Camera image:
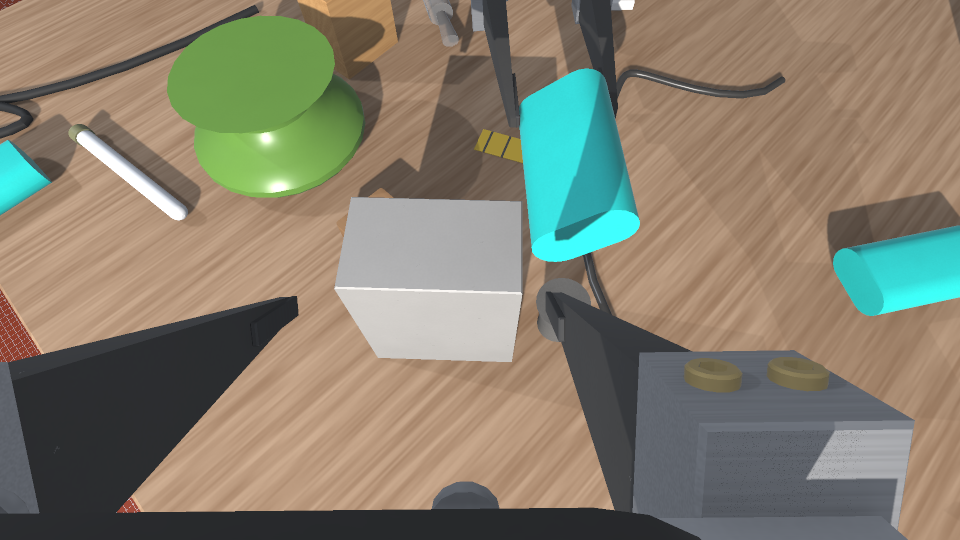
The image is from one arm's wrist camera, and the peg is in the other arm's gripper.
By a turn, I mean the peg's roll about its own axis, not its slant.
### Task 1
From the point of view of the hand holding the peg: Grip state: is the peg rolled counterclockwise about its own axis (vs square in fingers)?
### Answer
no
